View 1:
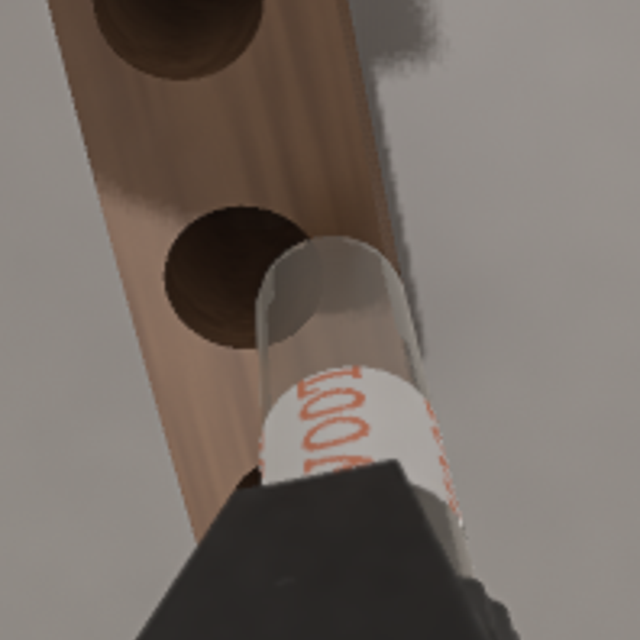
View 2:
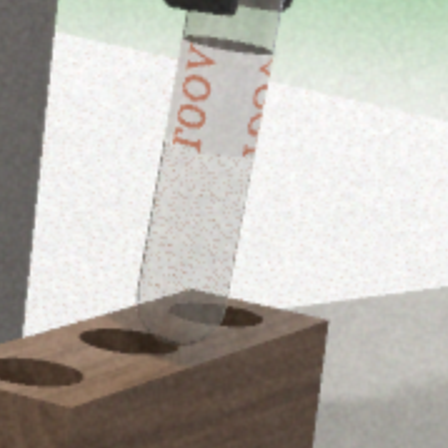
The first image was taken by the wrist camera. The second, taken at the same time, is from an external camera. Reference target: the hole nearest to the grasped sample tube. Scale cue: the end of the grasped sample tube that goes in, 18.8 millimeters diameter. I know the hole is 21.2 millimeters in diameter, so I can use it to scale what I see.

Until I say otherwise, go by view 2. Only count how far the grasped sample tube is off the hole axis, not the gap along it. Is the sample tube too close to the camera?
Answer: Yes.
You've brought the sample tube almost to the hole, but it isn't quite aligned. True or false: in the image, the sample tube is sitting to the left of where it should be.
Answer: False
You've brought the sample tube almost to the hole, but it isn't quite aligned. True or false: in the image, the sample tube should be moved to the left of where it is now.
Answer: True
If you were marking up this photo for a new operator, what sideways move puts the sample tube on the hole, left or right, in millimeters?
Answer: Left, 9.2 mm
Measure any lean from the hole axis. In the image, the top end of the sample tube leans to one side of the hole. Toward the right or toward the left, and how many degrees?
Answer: Toward the right, 4°
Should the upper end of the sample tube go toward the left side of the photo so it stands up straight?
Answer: Yes
